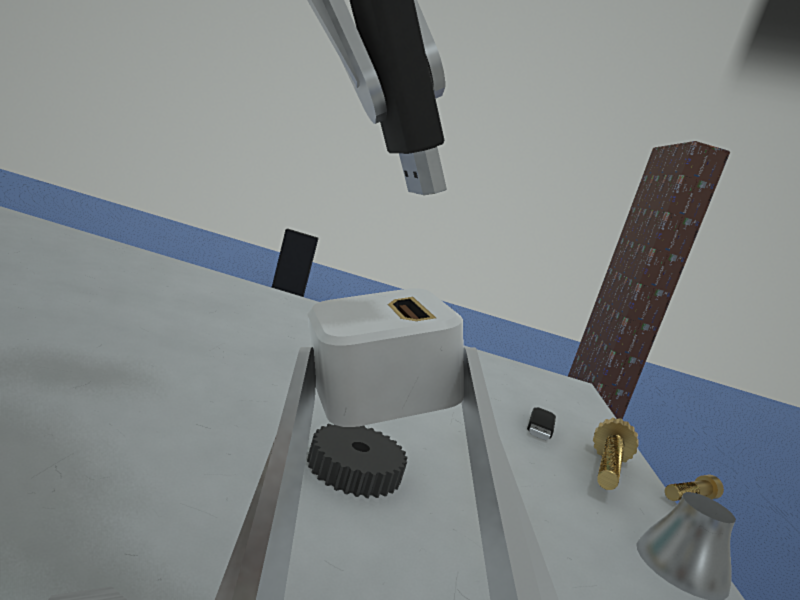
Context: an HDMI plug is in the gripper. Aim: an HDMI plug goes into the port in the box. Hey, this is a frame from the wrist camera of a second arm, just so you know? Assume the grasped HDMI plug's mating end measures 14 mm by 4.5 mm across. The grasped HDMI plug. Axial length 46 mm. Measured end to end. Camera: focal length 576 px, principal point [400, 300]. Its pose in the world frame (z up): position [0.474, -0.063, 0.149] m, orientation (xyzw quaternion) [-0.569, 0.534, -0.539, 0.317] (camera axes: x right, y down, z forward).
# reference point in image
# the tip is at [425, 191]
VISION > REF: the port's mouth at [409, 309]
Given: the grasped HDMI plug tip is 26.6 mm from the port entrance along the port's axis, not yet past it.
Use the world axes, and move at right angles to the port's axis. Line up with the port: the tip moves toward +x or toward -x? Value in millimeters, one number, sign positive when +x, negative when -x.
1.6

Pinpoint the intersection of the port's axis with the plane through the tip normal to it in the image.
[402, 191]

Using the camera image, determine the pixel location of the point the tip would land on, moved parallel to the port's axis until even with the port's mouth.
[430, 309]

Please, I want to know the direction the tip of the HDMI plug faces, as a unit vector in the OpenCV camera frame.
[0.24, 0.92, 0.32]

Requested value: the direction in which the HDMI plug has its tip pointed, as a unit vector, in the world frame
[0.02, -0.51, -0.86]

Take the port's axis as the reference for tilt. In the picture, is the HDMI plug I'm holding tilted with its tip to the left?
No

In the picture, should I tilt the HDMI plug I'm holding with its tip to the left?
Yes

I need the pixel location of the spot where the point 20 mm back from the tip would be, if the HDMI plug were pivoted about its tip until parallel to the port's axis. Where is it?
[421, 91]

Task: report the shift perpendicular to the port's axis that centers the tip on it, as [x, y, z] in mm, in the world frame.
[1.6, 4.3, -1.5]

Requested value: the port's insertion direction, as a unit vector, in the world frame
[0.04, -0.34, -0.94]

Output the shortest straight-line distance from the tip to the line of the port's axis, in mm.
4.8
